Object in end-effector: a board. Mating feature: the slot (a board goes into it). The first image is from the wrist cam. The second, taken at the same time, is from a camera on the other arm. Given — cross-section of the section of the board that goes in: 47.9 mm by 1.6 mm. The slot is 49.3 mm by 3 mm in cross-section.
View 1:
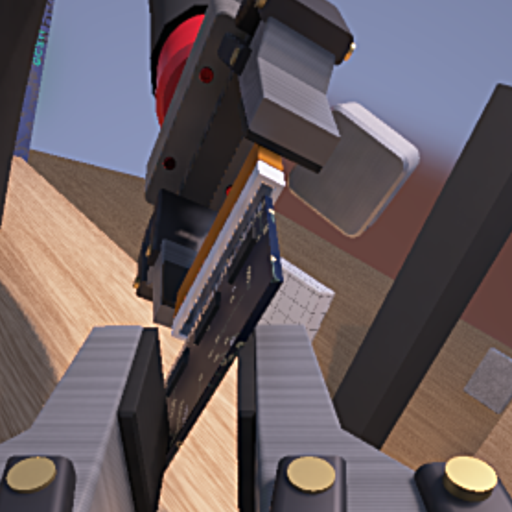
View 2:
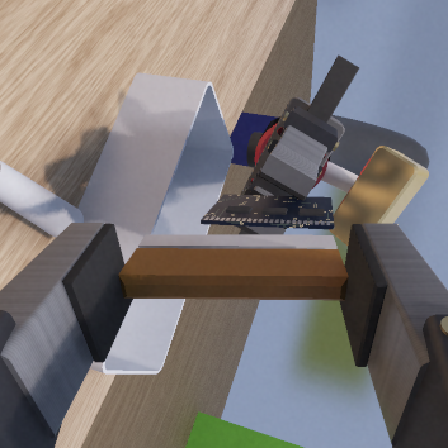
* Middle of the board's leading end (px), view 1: x=212, y=298
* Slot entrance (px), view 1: x=221, y=269
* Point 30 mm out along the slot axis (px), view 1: x=216, y=343
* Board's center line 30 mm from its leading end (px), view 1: x=203, y=379
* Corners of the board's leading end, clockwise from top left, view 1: x=263, y=196, x=270, y=200, x=171, y=380, x=165, y=377
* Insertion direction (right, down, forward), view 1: [0.02, -0.70, 0.71]
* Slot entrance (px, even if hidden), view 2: x=238, y=245
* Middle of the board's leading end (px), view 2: x=265, y=224
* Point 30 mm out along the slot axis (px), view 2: x=244, y=208
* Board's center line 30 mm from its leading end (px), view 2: x=274, y=201
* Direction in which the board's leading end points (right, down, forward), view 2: [-0.17, 0.43, -0.89]
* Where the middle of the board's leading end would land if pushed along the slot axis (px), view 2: x=265, y=260
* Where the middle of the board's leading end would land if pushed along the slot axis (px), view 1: x=217, y=237

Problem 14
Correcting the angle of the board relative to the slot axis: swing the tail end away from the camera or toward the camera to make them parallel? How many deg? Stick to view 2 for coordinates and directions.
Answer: Toward, 3°

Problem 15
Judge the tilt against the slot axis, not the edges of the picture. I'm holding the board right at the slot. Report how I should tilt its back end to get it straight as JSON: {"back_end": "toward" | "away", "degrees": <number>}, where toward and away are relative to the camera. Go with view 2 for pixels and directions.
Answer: {"back_end": "toward", "degrees": 3}

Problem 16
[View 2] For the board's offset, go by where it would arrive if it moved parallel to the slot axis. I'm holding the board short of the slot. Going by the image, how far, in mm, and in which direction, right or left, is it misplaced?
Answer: 8.0 mm, right

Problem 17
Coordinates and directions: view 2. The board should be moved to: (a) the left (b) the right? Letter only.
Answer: a

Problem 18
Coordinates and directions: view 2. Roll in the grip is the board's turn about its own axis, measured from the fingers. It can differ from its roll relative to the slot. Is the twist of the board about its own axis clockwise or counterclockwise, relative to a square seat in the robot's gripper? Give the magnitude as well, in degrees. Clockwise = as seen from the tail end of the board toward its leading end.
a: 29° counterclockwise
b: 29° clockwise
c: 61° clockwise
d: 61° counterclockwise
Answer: b

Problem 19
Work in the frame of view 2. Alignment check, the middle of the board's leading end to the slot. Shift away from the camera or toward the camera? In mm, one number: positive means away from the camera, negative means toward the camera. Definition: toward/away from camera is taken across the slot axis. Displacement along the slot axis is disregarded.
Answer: -4.3

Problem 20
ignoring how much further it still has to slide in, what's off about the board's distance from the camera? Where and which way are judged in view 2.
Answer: it's too far

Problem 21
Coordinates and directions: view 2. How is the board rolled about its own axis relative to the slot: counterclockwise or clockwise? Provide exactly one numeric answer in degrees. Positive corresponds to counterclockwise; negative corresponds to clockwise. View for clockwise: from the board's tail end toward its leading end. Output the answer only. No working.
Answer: -1

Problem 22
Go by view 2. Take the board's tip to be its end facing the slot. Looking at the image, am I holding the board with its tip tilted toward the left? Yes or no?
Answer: Yes

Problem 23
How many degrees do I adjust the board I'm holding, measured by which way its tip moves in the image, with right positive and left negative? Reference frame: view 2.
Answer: 8°

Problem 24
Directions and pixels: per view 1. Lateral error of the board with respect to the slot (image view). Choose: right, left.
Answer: Left

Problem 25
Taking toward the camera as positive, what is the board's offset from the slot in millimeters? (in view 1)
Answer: 8.9 mm

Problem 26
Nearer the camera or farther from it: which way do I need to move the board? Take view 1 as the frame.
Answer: Farther from it.
